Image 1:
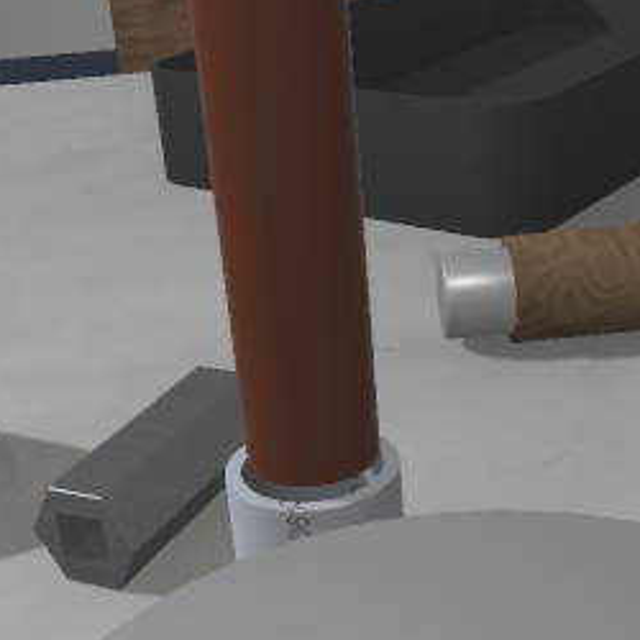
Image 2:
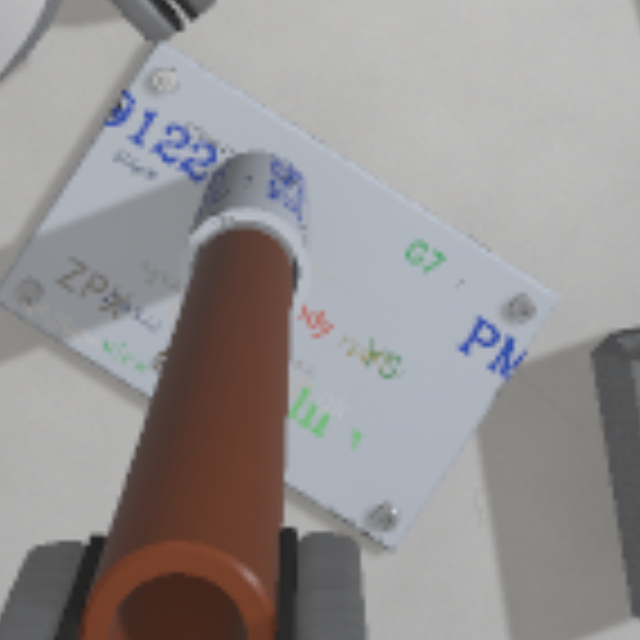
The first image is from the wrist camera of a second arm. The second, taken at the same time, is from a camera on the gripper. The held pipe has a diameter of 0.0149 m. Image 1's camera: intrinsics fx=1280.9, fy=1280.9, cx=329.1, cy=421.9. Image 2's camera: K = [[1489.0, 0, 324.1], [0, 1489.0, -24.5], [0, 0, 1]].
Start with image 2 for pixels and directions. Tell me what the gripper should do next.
It's lined up and straight, so push it straight in.
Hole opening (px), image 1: (312, 464)
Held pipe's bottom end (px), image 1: (313, 452)
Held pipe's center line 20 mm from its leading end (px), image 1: (296, 285)
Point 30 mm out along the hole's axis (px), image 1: (285, 207)
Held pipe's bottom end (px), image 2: (242, 277)
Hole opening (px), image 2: (245, 273)
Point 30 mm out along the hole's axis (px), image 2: (235, 330)
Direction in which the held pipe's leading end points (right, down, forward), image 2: [-0.01, -0.05, 1.00]
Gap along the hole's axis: 1.6 mm
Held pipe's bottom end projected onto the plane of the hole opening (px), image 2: (243, 274)
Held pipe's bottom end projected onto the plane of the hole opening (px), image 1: (314, 465)
